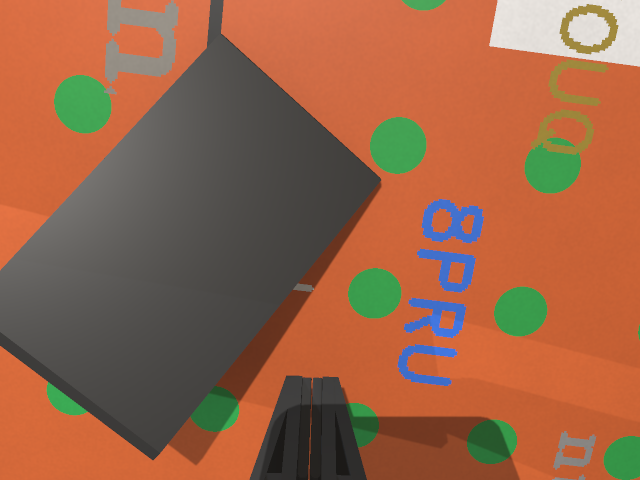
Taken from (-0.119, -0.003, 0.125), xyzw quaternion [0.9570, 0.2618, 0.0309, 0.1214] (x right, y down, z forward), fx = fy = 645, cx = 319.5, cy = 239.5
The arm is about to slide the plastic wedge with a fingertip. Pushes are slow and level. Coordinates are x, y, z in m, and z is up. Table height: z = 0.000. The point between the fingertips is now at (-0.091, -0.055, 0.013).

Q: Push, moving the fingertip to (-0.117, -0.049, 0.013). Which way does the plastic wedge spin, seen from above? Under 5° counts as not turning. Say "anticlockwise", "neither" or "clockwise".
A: neither

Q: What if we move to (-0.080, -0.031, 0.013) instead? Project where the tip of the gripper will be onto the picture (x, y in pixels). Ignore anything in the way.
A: (427, 323)

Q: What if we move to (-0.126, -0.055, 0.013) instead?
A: (144, 308)

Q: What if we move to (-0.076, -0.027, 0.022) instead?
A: (471, 333)

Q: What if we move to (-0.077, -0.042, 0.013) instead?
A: (407, 378)

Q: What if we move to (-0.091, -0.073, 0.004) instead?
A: (270, 440)
